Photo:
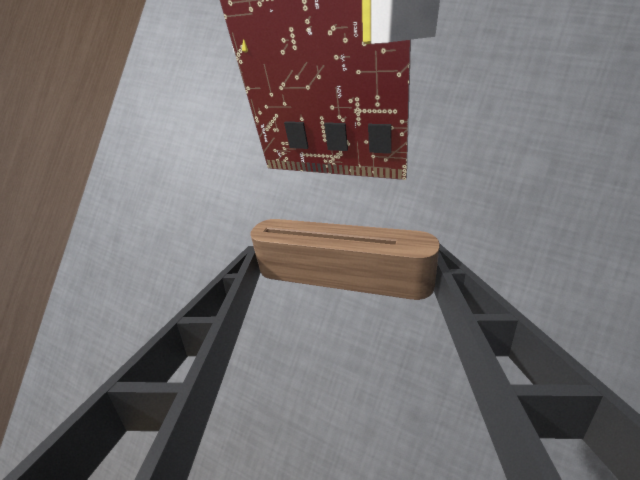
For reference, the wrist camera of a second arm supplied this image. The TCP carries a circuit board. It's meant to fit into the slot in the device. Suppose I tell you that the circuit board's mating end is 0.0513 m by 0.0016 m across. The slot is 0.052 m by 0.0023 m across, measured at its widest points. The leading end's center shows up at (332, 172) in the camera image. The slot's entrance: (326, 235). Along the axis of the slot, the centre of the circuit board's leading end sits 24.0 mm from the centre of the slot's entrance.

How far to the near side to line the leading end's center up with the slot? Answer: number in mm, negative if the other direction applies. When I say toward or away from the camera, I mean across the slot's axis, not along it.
3.5
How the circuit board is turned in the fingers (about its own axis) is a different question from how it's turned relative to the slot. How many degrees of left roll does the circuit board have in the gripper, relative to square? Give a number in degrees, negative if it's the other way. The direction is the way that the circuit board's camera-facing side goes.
-21
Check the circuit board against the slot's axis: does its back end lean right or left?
left
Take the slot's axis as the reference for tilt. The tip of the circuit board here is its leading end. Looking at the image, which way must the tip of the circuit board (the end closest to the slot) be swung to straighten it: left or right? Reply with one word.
left
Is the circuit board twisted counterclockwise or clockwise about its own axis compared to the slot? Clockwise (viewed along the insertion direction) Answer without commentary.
clockwise
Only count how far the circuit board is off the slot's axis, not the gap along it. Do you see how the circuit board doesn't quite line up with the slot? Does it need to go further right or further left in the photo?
It needs to go further left.
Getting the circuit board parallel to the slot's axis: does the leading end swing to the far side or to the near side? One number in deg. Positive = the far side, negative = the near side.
-7
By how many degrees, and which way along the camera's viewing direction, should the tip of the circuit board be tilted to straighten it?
7° toward the camera
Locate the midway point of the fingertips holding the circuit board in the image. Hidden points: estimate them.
(320, 45)
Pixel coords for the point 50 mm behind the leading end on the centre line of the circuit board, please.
(308, 5)
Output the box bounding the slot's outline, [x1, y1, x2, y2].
[264, 228, 396, 243]
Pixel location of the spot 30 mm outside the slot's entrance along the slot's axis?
(318, 162)
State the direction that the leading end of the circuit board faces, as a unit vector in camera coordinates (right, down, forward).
[0.15, 0.72, 0.67]
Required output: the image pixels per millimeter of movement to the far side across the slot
1.5
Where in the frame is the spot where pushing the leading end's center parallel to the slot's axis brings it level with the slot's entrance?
(337, 229)
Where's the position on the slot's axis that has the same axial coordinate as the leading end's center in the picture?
(320, 178)
